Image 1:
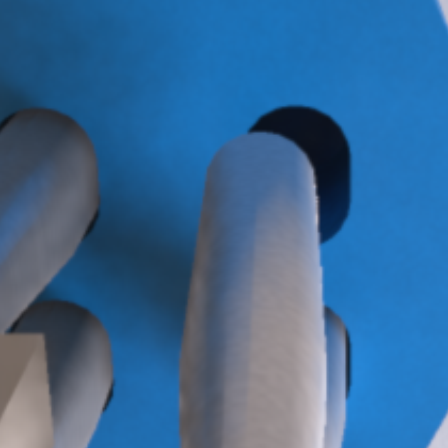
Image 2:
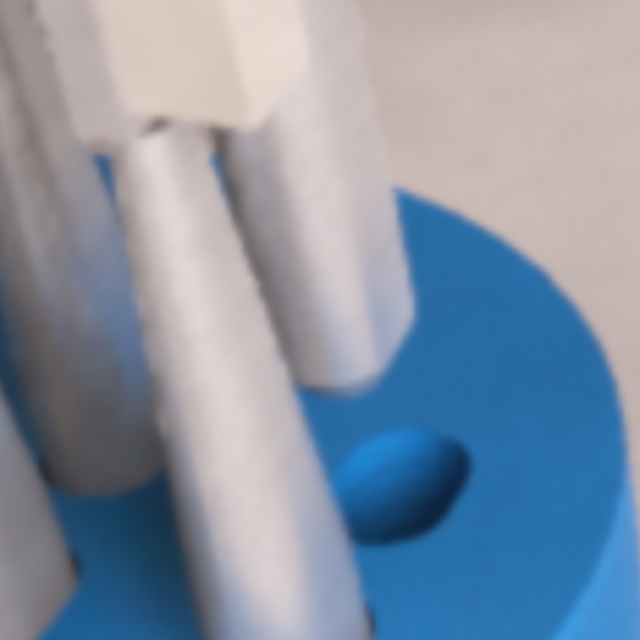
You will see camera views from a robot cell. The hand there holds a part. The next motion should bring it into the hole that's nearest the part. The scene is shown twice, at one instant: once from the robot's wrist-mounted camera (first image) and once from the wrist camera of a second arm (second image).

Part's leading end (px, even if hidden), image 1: [260, 192]
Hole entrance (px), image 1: [296, 179]
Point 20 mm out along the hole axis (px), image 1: [290, 235]
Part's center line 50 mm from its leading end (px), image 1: [251, 426]
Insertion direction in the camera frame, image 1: [0.03, -0.43, 0.90]
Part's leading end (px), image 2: [349, 364]
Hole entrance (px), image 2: [396, 486]
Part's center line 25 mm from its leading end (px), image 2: [298, 134]
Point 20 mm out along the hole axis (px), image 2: [358, 311]
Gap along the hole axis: 12.1 mm
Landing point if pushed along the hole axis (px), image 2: [372, 467]
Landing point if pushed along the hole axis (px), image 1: [266, 161]
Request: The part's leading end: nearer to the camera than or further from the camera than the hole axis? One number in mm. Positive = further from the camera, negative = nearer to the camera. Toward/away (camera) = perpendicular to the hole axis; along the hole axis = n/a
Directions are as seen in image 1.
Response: -1.5
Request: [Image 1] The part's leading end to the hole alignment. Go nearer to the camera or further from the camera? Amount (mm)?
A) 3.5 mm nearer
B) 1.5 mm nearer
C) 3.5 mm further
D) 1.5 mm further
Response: D
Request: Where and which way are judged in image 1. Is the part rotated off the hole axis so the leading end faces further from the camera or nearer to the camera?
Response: Nearer
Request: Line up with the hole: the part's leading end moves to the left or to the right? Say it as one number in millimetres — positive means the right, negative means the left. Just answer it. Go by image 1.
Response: 3.5
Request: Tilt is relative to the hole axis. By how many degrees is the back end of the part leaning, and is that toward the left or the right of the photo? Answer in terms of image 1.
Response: 2°, toward the right.
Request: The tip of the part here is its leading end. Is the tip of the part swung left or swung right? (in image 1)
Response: It's swung left.
